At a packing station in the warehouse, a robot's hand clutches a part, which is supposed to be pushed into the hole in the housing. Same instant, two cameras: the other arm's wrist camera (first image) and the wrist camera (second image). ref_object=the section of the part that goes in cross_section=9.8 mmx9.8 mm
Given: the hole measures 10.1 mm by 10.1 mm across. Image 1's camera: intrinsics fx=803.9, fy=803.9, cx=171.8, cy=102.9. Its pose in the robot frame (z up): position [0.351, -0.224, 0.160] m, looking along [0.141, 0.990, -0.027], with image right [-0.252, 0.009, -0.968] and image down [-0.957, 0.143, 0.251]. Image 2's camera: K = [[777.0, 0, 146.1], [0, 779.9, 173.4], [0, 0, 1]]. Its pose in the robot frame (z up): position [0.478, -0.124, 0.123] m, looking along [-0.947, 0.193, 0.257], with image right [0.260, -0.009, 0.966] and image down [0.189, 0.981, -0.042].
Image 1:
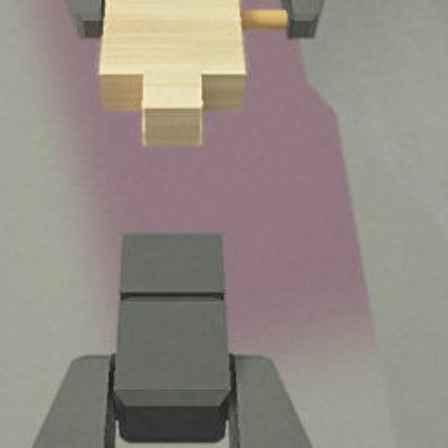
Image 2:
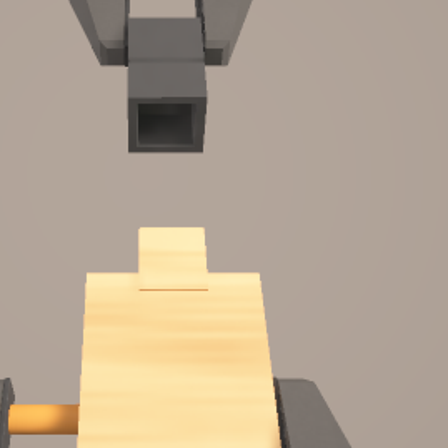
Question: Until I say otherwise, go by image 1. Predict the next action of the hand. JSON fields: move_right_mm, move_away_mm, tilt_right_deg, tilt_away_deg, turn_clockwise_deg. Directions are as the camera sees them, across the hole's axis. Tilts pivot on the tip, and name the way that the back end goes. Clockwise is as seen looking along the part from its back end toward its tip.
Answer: {"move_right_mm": 0.0, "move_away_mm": 0.0, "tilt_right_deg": 0, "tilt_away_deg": 0, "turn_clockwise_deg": 0}

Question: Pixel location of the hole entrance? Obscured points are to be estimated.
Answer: (172, 261)

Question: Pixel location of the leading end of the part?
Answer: (172, 127)

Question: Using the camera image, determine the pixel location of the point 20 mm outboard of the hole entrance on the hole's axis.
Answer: (172, 157)

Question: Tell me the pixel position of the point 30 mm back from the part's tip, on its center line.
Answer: (172, 15)

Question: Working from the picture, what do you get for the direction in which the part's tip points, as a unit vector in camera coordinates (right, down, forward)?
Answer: [0.00, 0.71, -0.71]

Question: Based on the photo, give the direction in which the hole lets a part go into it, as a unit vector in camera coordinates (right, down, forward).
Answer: [0.00, 0.71, -0.71]

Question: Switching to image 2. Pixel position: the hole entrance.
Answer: (166, 126)

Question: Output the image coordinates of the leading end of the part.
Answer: (170, 245)

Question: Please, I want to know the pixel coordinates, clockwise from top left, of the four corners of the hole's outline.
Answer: (138, 105), (195, 105), (193, 145), (138, 145)

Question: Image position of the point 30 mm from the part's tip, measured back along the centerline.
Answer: (176, 430)

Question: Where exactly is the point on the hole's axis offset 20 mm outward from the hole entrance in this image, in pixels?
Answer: (169, 212)

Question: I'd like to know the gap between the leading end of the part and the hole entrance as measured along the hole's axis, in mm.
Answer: 27 mm

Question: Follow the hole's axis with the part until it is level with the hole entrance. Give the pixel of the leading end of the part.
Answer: (166, 126)

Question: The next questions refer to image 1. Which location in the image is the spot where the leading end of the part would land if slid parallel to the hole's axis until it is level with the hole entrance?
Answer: (172, 261)
